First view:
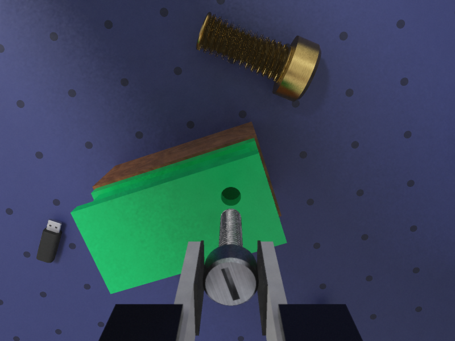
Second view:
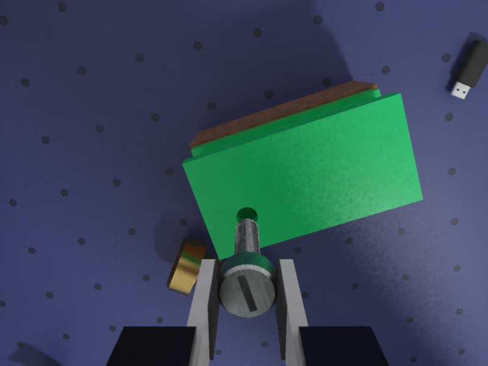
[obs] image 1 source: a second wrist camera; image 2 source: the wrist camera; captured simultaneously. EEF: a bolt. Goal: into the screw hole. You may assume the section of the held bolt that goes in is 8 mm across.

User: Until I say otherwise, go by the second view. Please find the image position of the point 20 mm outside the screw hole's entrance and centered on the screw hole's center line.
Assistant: [247, 239]
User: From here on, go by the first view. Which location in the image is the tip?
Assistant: [230, 217]
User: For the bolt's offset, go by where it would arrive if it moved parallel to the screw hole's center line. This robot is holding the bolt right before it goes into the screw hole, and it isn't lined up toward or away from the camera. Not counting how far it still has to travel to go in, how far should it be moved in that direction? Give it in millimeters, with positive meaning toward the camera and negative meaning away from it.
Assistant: +2.3 mm
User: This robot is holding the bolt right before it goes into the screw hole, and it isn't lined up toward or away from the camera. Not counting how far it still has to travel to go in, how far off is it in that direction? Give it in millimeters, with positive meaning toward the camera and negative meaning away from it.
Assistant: -2.3 mm
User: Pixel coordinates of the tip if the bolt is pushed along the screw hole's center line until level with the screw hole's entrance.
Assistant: [230, 201]
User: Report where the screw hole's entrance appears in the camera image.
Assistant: [230, 196]
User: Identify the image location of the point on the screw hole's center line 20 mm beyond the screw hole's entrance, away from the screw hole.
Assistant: [230, 216]
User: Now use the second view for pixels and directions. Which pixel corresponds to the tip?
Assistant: [247, 228]
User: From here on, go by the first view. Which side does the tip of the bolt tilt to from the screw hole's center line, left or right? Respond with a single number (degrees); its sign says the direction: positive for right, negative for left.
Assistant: 0
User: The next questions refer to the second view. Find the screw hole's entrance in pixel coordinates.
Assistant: [247, 217]
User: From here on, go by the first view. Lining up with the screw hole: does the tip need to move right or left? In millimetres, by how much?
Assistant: 0.0 mm
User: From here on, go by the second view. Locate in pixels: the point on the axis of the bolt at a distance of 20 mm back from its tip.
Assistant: [247, 254]
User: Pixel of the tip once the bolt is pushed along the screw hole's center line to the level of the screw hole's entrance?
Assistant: [247, 211]
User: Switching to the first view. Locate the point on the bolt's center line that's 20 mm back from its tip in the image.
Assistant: [230, 244]
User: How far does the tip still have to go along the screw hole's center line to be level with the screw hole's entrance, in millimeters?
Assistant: 16.1 mm
